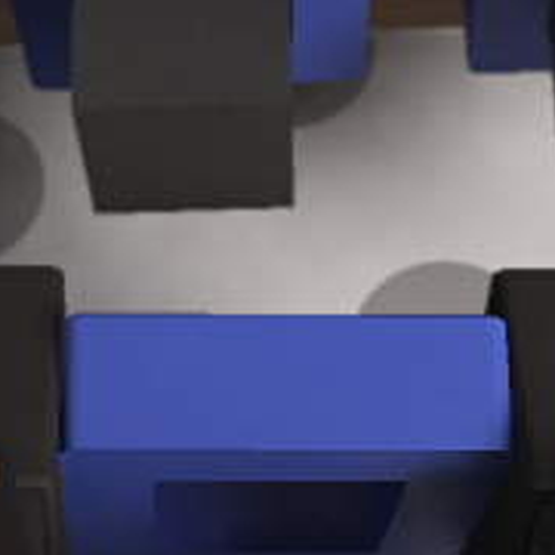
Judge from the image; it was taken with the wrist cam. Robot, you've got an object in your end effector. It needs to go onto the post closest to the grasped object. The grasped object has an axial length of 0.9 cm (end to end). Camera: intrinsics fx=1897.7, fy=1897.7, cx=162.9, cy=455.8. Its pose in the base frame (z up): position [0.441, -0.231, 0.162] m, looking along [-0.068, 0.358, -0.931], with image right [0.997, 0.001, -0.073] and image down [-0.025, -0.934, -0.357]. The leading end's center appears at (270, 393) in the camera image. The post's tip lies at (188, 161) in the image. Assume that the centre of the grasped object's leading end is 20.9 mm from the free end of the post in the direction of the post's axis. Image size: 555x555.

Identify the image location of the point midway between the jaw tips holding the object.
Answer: (268, 390)

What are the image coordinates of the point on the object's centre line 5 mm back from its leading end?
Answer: (271, 459)

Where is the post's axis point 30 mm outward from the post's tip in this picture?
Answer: (189, 526)

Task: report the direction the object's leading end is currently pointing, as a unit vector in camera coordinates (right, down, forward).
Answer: [0.00, -0.94, 0.33]

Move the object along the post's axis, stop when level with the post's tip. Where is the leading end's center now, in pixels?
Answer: (265, 140)

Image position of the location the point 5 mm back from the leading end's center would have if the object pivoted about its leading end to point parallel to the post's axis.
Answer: (271, 458)

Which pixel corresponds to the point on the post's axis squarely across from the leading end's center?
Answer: (189, 410)

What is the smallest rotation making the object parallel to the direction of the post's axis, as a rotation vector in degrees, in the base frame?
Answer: [-2, 0, 0]

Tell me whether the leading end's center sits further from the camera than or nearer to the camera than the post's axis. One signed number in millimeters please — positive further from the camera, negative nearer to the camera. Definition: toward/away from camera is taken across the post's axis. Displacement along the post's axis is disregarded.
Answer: -3

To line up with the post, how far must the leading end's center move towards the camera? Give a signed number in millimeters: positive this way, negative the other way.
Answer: -3

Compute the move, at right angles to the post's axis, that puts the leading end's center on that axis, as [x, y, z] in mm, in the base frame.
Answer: [-6.0, 0.0, -2.7]

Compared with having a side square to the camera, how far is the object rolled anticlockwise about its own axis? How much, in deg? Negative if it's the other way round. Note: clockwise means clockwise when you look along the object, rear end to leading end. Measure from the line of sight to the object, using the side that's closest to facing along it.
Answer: -4

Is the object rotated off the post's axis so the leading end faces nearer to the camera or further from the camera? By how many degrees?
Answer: Nearer, 2 degrees

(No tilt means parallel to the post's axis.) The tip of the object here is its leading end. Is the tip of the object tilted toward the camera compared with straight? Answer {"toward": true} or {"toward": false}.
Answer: {"toward": true}

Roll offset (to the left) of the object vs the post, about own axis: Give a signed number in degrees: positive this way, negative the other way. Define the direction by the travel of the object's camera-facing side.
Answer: -5

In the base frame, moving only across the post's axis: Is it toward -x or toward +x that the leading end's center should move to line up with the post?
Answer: -x
